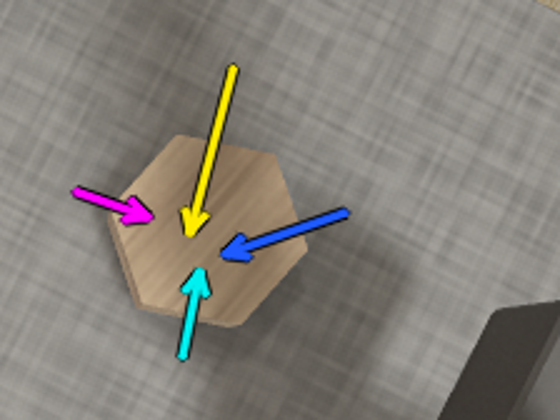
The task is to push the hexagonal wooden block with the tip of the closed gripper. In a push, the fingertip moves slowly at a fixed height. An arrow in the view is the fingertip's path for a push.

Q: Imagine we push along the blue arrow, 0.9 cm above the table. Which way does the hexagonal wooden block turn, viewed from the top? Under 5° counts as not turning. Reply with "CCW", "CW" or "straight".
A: CW
